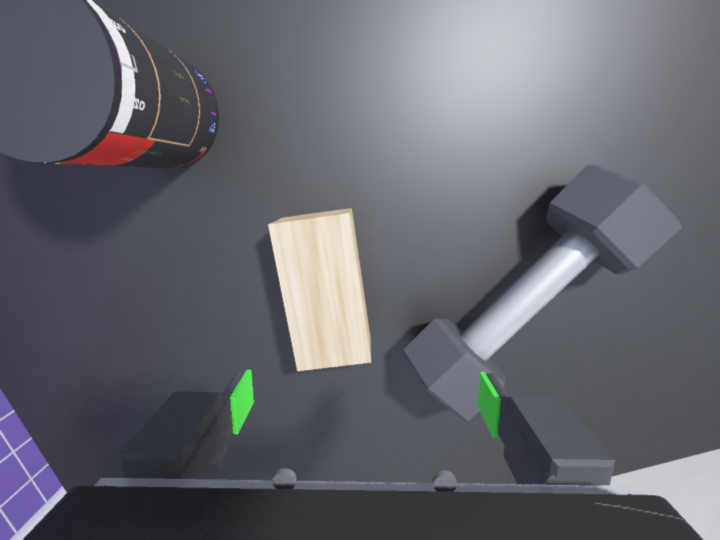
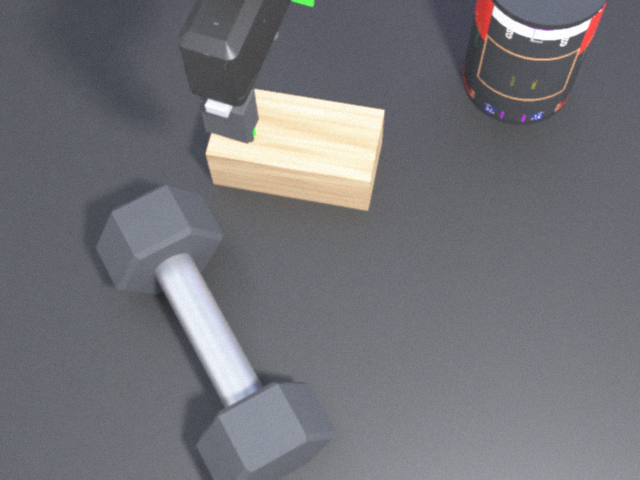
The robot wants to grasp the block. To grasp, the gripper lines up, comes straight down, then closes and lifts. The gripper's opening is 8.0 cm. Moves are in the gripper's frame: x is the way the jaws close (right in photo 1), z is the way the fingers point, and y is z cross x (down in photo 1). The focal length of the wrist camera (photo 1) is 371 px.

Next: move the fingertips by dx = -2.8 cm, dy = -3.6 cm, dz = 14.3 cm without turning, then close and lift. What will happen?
It's held firmly, and lifts cleanly.

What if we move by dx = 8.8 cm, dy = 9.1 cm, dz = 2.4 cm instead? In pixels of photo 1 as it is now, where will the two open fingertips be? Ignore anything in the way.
(465, 531) and (635, 534)

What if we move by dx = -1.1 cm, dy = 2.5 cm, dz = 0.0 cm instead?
(228, 446) and (444, 449)
